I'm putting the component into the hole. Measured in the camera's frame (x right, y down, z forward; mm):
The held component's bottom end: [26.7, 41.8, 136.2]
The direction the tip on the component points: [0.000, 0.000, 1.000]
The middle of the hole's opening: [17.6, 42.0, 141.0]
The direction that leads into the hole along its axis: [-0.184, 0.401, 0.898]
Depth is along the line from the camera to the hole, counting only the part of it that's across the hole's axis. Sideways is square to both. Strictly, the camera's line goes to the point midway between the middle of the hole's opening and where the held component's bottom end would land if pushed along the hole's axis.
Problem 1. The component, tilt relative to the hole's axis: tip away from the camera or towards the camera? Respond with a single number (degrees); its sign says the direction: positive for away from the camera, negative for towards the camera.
19
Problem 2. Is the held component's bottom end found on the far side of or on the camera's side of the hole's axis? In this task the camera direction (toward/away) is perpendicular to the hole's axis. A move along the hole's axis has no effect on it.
far side
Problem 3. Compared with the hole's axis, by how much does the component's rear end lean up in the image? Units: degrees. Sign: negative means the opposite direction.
-19
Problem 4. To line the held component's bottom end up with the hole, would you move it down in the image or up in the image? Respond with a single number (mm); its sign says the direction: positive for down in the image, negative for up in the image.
-5
